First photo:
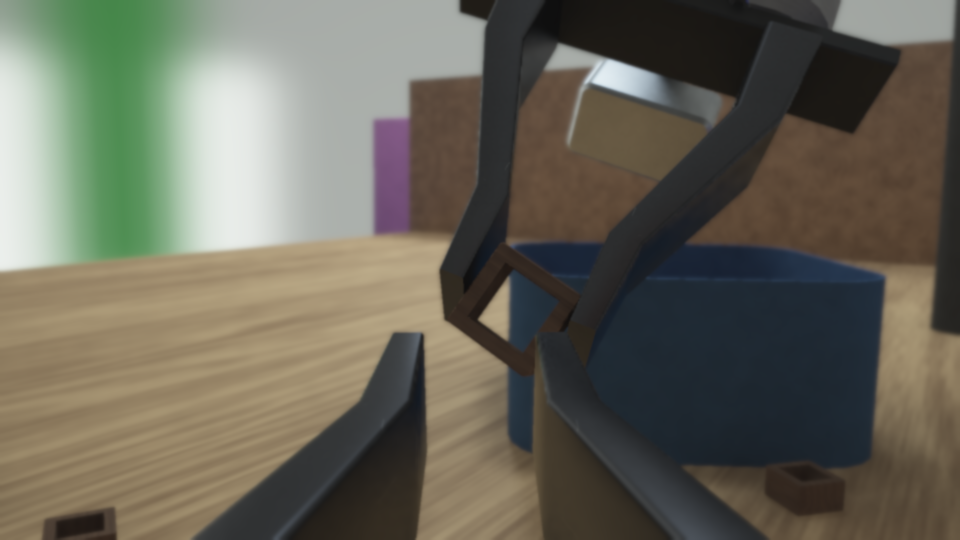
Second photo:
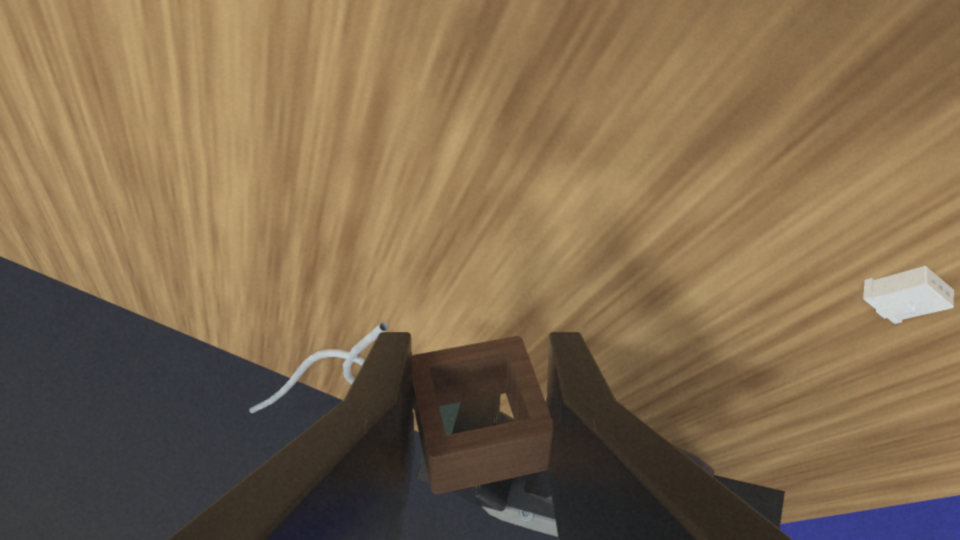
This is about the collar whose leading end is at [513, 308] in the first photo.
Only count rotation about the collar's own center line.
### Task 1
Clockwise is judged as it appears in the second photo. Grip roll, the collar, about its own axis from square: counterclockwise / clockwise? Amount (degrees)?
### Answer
14° counterclockwise
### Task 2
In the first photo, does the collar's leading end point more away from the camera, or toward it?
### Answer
Toward
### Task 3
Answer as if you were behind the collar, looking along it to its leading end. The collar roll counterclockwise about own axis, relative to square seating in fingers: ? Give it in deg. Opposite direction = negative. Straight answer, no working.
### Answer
14
